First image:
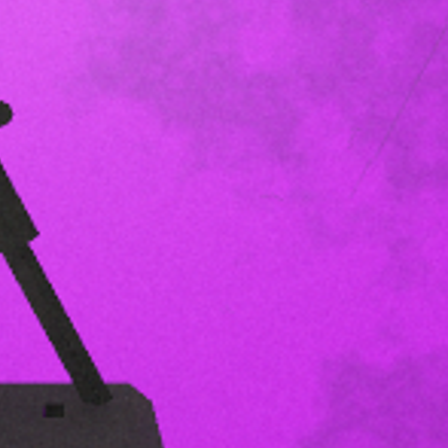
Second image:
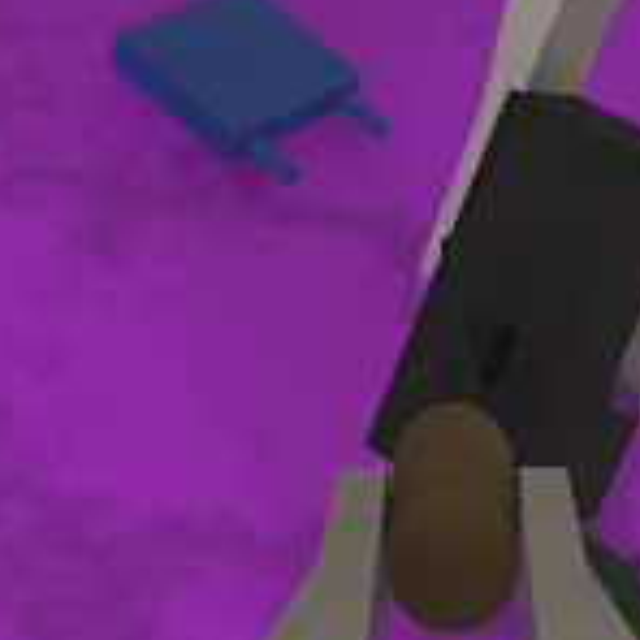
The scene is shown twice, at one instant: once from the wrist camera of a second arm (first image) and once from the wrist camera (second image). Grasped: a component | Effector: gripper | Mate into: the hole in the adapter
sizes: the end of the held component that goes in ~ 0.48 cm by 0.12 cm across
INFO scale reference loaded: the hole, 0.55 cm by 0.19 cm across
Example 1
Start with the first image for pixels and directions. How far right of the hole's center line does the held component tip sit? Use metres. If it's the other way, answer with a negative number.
0.0038

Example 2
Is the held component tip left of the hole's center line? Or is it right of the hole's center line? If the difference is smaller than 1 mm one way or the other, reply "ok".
right

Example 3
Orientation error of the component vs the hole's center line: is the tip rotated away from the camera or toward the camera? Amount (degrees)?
away, 2°

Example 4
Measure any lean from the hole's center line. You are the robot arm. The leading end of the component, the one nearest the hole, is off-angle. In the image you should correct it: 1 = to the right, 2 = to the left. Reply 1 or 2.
2

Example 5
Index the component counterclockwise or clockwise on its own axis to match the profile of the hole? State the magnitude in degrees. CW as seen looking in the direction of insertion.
clockwise, 22°
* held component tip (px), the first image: (98, 400)
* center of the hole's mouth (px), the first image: (54, 410)
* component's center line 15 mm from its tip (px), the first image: (14, 248)
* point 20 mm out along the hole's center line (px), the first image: (53, 175)
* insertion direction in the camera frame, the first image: [0.00, 0.97, 0.26]
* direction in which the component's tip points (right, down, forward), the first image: [0.47, 0.84, 0.25]
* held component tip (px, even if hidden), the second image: (454, 342)
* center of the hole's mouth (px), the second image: (498, 356)
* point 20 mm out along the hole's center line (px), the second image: (381, 374)
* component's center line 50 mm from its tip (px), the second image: (452, 543)
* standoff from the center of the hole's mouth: 0.0007 m
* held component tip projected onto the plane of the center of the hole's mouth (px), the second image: (458, 341)
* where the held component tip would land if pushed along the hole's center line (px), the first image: (98, 408)
